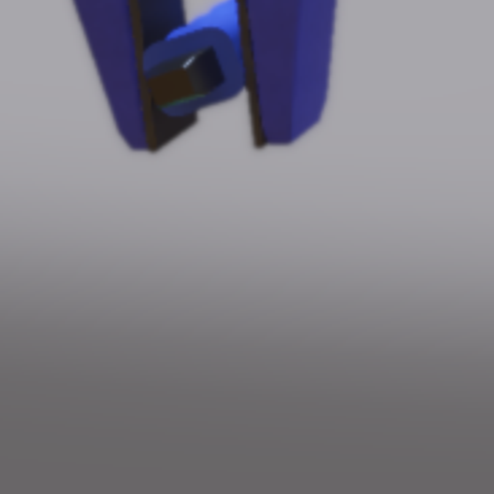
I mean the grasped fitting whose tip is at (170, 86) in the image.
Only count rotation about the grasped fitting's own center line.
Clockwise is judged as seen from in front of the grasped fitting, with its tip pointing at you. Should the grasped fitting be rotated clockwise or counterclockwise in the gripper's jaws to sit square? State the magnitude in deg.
Clockwise, 14°
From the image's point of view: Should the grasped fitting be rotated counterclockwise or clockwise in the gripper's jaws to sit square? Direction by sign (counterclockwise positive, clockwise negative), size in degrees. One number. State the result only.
-14
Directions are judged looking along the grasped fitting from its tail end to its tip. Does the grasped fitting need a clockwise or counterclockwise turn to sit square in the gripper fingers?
Counterclockwise
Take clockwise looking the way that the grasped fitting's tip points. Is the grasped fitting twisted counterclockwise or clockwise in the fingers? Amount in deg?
Clockwise, 14°
